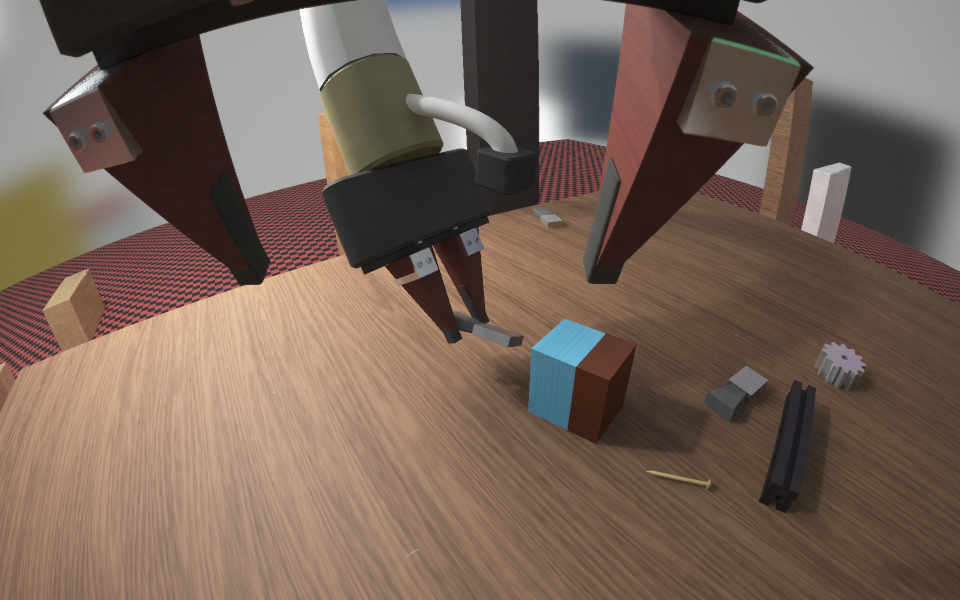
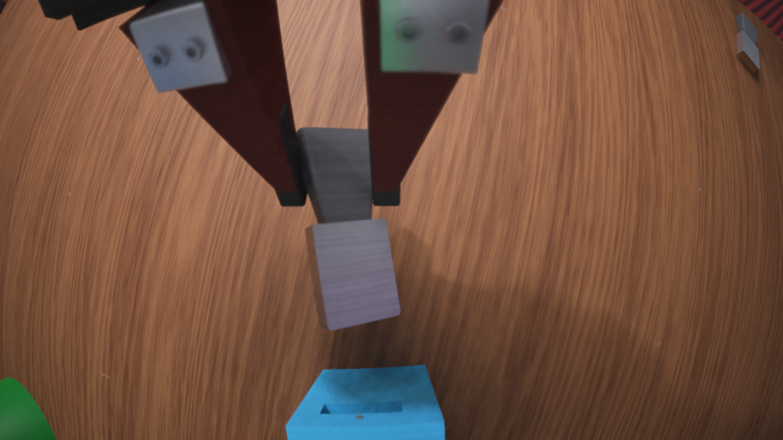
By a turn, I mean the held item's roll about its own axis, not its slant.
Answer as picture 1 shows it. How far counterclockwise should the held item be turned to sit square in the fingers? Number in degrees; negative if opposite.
30
